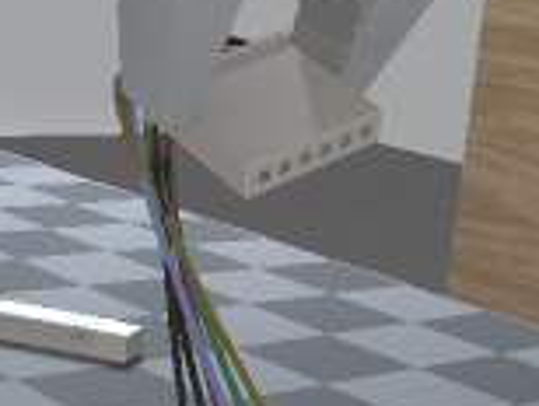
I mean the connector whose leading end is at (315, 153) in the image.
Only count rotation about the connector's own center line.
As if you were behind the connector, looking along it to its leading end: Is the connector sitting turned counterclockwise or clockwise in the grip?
clockwise
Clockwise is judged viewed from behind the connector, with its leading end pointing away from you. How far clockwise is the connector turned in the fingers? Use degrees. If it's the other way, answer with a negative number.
22
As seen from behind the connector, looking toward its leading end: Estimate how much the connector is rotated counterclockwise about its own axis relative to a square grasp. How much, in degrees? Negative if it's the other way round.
-22
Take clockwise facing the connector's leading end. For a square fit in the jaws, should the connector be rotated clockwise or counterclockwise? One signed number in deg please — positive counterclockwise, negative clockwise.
-22
